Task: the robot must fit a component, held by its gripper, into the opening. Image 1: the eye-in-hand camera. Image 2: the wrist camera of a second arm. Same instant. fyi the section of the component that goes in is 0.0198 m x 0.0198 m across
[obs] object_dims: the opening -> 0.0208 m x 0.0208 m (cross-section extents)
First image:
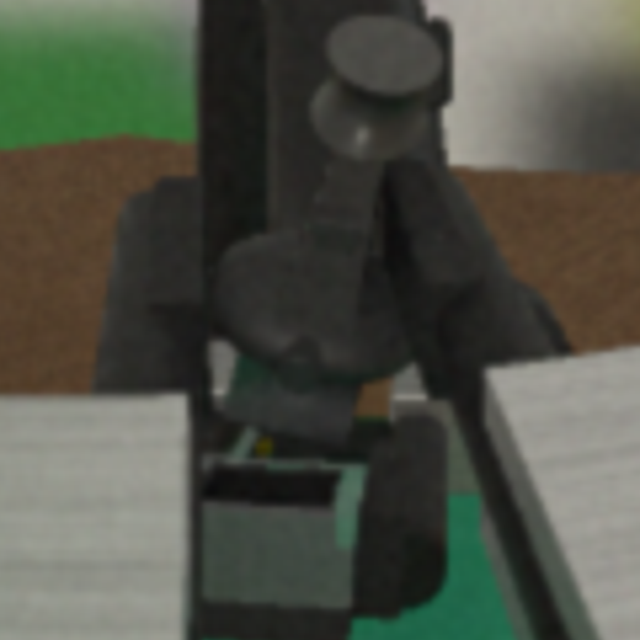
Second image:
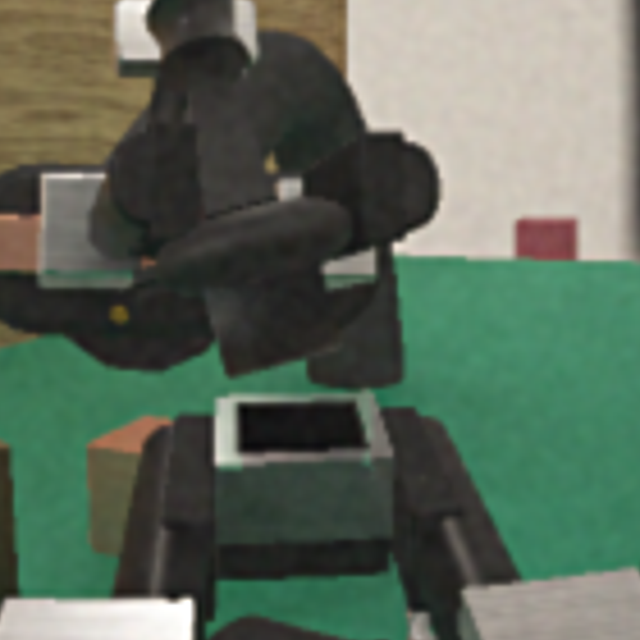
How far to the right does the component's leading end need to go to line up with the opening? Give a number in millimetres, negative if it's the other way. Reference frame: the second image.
2.4
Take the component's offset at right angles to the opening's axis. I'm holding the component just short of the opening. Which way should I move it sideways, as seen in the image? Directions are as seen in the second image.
Right.
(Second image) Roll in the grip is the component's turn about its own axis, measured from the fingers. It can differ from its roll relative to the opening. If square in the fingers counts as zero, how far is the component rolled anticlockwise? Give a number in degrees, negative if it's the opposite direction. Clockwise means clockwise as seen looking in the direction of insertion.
-13
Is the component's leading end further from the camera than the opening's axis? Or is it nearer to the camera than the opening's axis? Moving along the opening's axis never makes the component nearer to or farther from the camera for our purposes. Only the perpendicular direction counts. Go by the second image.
nearer
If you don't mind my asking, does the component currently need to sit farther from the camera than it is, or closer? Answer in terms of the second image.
farther
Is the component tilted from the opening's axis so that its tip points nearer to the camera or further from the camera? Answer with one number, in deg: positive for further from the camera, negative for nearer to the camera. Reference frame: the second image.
-19
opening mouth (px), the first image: (269,484)
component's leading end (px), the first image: (290,405)
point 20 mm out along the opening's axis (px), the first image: (272,371)
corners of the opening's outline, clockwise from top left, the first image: (217,463), (338,470), (326,507), (193,498)
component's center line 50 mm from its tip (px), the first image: (362,140)
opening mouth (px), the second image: (299,425)
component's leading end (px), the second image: (285,363)
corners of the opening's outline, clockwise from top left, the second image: (240,405), (351,401), (364,447), (241,451)
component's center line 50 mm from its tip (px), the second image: (211,91)
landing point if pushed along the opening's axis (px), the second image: (285,433)
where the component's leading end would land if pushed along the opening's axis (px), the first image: (287,480)
